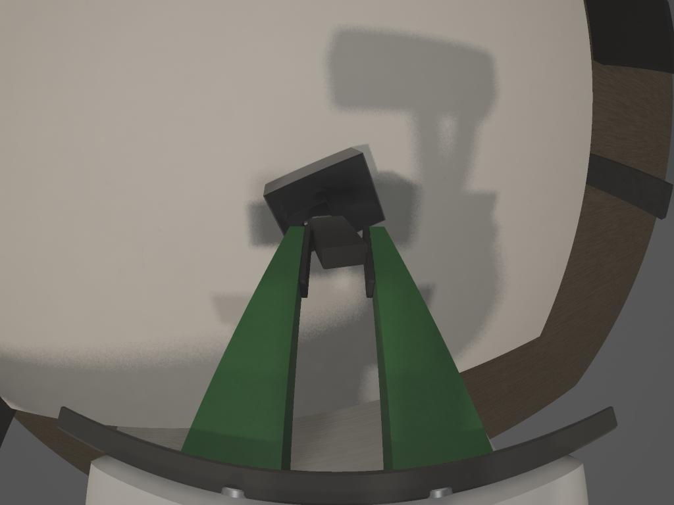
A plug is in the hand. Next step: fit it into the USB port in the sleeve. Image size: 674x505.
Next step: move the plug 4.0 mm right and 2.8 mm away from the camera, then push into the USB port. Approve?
No. That move goes the wrong way. Tilt the plug's back end 3° left, pivoting on its leading end. Roll it 21° counterclockwise, as seen from its back end. Shift the plug 4.0 mm left and 2.8 mm away from the camera. Then guide it straight in.
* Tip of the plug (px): x=321, y=218
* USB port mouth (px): x=312, y=221
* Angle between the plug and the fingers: 24°
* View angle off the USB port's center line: 22°
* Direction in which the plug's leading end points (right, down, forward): [-0.25, -0.43, 0.87]
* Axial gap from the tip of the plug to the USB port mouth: 7.5 mm
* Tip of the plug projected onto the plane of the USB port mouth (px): x=318, y=212
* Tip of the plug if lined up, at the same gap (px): x=314, y=228
